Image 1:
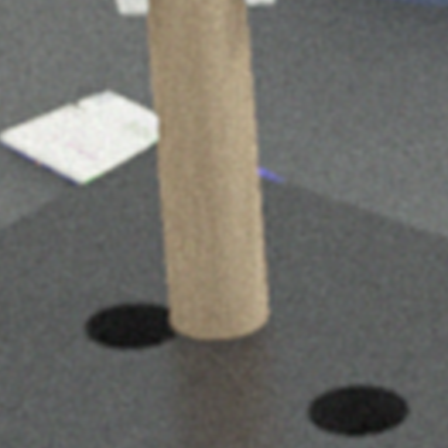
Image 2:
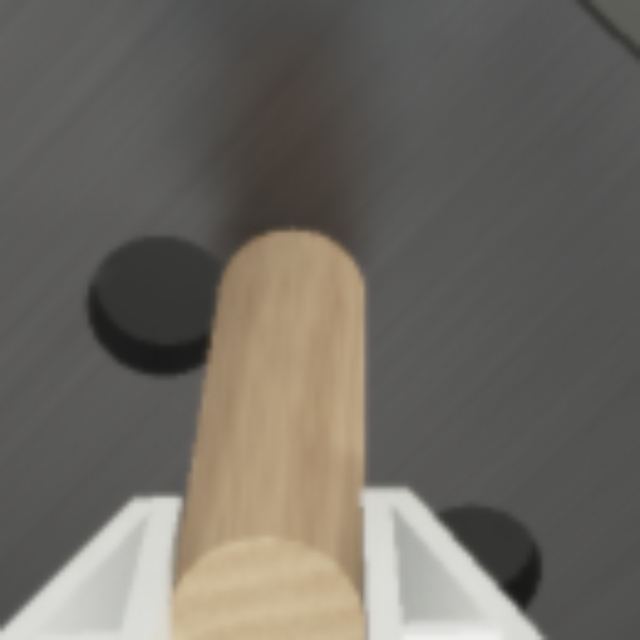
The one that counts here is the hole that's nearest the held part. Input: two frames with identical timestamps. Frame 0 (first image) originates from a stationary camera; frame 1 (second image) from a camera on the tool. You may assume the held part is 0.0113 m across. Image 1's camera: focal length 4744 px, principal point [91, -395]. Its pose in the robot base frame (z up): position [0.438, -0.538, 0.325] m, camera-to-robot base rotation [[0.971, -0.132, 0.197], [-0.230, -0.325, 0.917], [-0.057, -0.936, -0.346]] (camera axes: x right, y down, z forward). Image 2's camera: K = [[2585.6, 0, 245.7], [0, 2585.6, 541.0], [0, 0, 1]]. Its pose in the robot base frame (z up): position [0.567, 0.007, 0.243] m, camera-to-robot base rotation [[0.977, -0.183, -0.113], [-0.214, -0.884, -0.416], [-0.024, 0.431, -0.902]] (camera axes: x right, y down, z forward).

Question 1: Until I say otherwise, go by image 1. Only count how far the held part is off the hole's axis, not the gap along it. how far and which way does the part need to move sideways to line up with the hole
10.1 mm left
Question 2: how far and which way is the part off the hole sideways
10.1 mm right
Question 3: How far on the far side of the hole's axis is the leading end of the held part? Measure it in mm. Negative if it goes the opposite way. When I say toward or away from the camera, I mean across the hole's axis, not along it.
0.8
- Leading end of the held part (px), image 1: [219, 315]
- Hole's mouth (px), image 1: [133, 326]
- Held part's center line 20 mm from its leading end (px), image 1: [207, 161]
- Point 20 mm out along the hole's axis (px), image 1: [123, 172]
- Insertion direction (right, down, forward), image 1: [0.06, 0.94, 0.35]
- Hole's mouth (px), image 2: [161, 306]
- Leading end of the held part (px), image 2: [292, 300]
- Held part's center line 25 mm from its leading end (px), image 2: [282, 421]
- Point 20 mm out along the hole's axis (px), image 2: [146, 405]
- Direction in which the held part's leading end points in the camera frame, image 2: [0.04, -0.42, 0.91]
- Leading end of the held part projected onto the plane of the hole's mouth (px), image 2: [292, 298]
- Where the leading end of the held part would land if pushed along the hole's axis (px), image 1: [219, 317]
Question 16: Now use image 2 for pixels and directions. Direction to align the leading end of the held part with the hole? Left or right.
Left
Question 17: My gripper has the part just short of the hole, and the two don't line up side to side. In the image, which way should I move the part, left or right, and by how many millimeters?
Left, 10.0 mm
